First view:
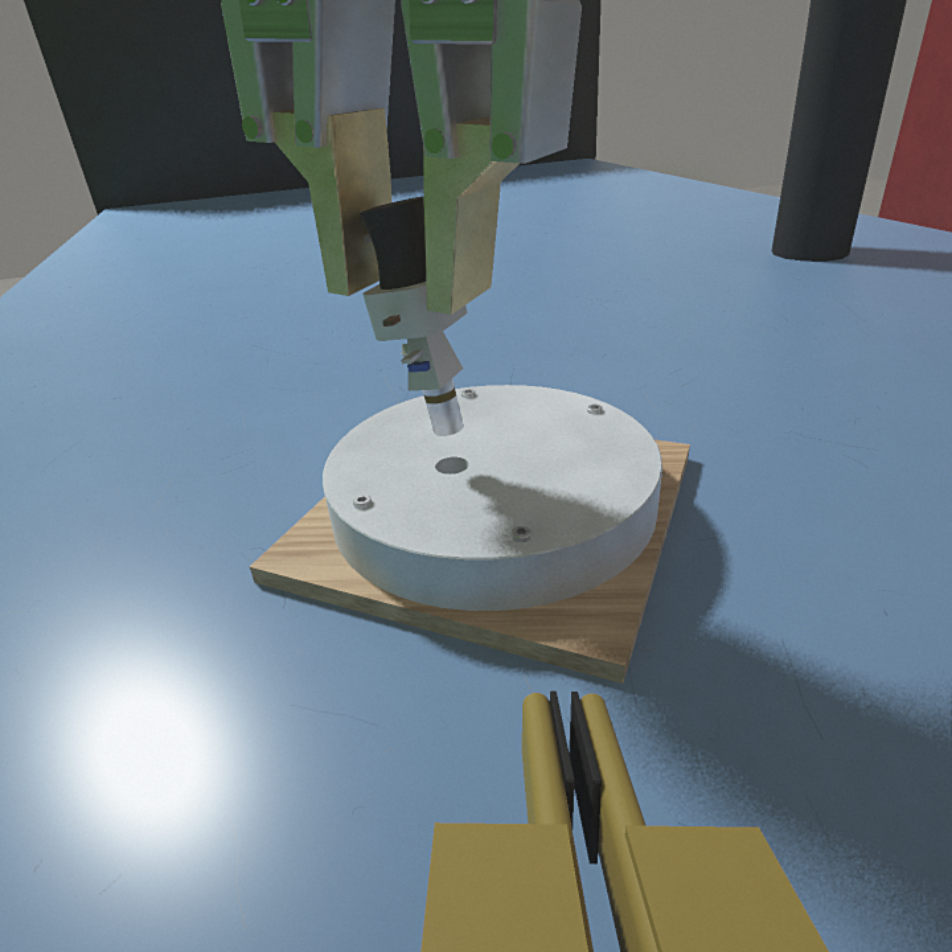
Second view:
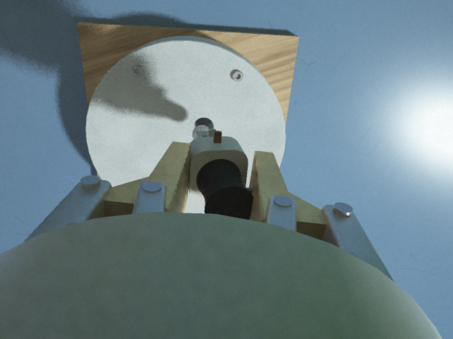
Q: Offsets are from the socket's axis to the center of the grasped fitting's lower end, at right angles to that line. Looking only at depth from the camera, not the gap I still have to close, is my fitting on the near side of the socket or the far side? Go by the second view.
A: It's on the near side.

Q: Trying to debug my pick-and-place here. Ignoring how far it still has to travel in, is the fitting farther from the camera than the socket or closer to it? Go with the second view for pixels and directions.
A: Closer

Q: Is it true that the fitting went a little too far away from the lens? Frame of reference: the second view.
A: No

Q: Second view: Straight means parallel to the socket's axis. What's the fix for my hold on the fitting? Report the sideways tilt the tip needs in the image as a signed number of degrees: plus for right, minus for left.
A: 10°

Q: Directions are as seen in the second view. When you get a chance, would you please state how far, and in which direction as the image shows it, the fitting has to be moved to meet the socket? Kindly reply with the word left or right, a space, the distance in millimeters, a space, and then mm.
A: right 1.0 mm

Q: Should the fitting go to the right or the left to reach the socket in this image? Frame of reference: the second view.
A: The right

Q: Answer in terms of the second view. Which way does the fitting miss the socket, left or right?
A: left
